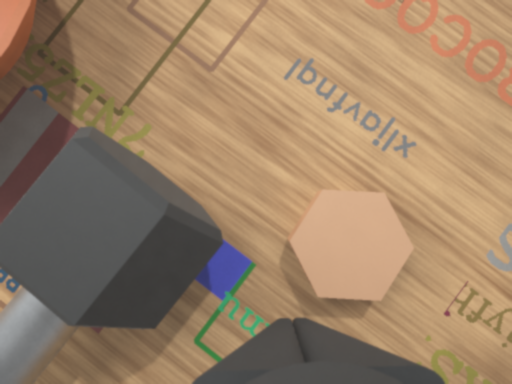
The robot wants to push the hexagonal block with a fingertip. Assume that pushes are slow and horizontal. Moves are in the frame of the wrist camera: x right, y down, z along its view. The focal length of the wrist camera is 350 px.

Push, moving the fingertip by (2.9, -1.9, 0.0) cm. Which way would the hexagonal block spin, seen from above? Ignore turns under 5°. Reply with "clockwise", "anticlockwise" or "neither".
anticlockwise
